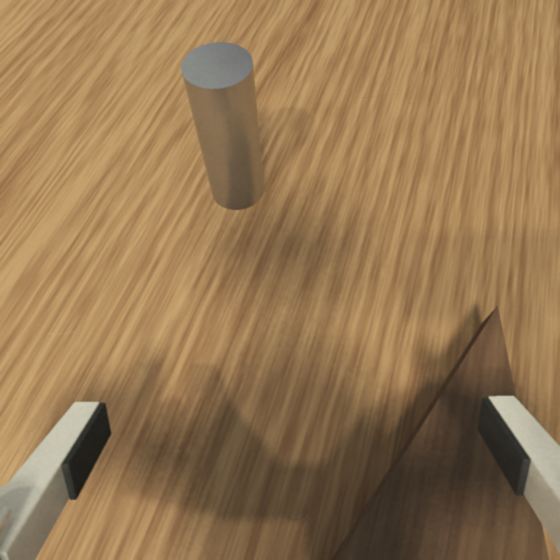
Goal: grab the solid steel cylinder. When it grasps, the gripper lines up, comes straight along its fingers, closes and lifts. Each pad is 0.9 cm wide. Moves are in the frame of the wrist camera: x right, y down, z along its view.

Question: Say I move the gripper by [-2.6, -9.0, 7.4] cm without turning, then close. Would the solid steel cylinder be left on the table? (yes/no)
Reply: no

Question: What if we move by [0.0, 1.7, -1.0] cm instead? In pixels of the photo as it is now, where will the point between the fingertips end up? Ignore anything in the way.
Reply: [293, 507]

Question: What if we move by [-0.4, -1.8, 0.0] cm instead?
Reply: [276, 340]
